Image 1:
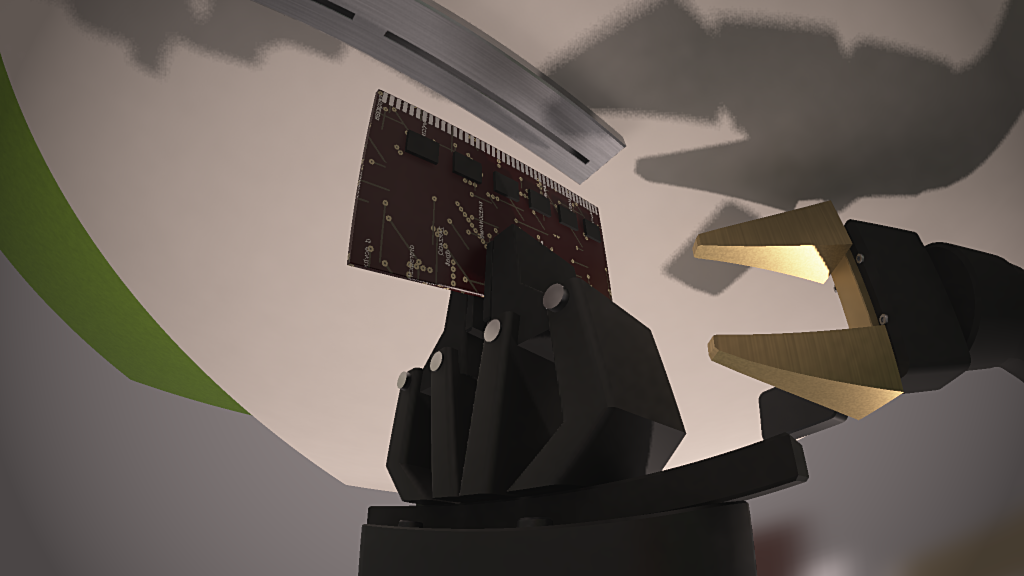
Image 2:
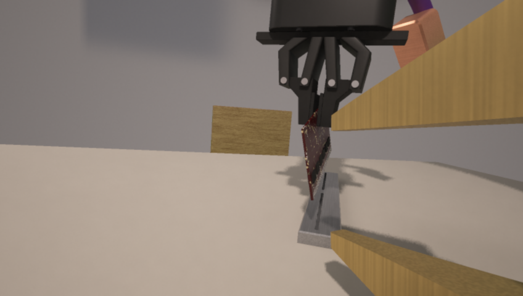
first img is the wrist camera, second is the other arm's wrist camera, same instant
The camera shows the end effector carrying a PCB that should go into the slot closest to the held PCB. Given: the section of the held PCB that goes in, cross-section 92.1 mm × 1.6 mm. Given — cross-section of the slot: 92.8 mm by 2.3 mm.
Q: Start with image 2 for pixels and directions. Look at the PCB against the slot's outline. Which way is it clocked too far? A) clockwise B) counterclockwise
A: A
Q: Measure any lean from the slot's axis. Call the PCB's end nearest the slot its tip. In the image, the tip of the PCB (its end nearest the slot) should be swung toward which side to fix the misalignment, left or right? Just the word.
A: left
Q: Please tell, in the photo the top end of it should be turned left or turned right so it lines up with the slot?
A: right
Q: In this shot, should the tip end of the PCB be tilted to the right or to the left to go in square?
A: It should be tilted to the left.
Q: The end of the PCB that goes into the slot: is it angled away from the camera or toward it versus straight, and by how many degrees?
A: Away from the camera, 13°
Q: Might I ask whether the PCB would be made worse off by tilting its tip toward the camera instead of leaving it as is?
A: No
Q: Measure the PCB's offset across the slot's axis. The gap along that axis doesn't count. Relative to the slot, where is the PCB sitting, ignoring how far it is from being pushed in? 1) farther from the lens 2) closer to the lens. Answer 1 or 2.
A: 2
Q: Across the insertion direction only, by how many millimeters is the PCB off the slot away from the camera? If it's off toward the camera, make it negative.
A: -7.2 mm
